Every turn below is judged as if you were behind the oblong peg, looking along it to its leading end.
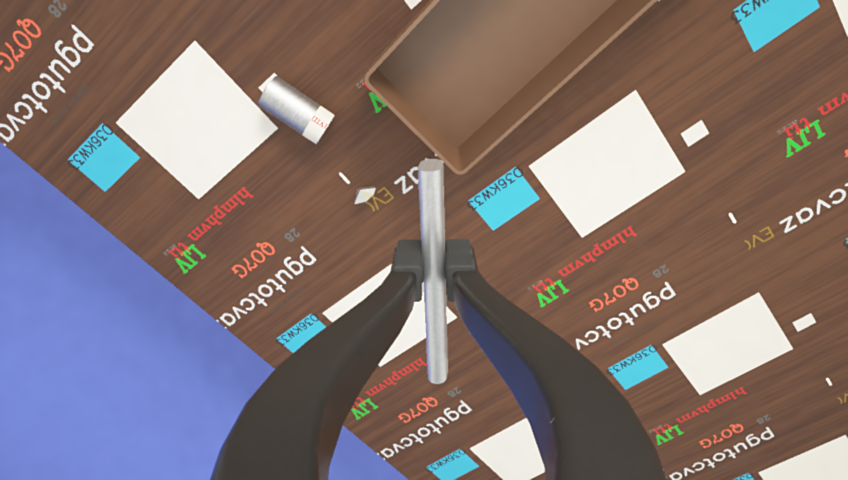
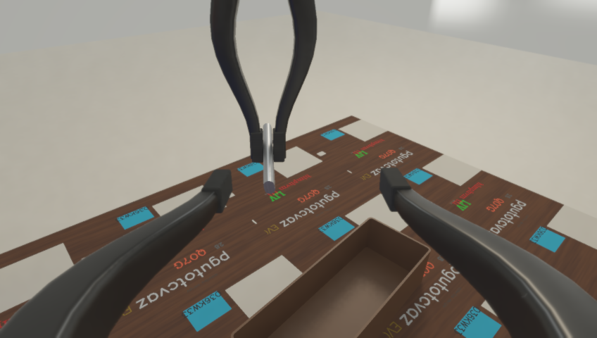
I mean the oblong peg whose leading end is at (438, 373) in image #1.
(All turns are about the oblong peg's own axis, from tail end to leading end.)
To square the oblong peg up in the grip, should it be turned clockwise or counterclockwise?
Counterclockwise
